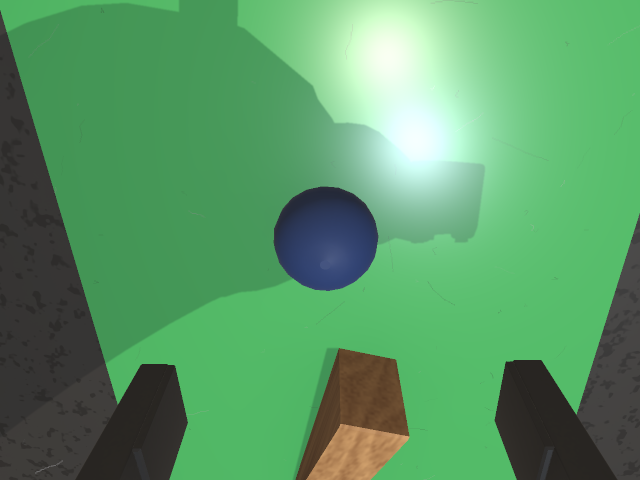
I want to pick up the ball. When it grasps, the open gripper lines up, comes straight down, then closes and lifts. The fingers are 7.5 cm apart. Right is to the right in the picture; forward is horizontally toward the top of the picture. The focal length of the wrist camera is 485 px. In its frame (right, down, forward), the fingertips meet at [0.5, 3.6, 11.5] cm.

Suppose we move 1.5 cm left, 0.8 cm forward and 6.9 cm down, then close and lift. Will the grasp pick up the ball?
Yes

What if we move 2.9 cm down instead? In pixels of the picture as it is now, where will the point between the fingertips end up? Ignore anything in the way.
[339, 318]

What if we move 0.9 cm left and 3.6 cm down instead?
[308, 304]

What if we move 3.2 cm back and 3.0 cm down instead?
[334, 397]

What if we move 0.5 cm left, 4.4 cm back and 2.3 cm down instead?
[320, 440]

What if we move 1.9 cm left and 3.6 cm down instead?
[275, 302]

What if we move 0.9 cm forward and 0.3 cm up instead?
[340, 373]
